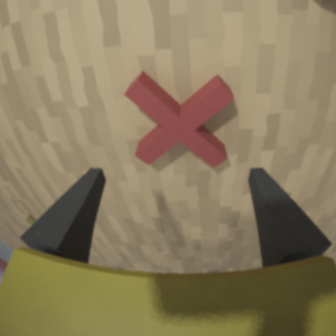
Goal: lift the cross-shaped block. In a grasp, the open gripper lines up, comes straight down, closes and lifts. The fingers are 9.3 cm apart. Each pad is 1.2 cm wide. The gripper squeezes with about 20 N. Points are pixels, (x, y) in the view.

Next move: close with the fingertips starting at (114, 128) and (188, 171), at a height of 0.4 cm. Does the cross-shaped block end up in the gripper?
Yes.
